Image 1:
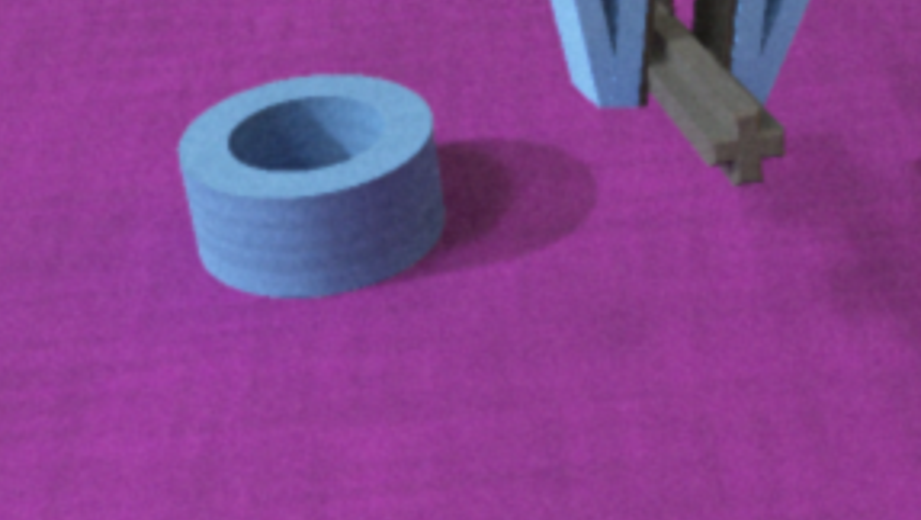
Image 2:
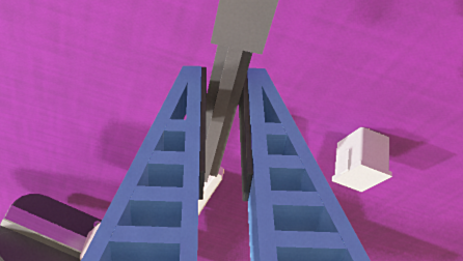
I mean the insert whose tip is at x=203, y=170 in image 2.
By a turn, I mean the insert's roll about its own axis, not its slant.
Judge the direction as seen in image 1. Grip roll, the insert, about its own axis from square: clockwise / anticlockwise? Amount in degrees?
9° anticlockwise

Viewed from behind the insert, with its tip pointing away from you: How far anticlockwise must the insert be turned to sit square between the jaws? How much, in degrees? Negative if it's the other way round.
9
